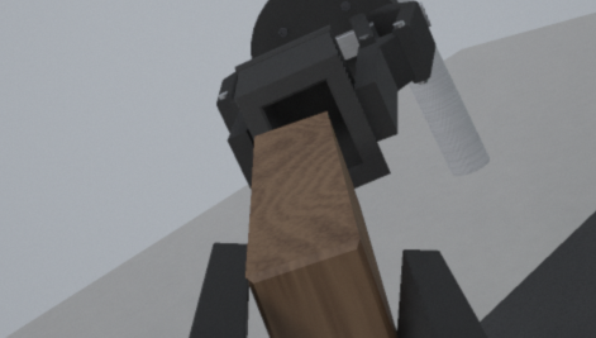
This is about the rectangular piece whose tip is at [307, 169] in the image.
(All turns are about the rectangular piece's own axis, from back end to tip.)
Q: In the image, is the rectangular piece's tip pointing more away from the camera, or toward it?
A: Away
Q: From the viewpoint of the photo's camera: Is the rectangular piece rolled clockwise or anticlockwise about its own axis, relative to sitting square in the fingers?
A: Anticlockwise
